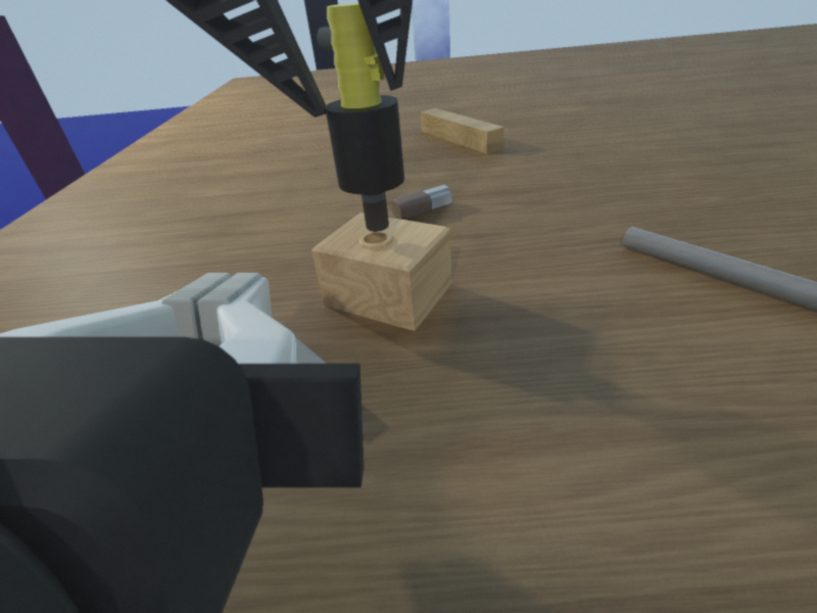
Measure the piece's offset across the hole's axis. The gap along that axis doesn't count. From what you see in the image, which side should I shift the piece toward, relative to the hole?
The left
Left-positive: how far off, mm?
-1.4 mm
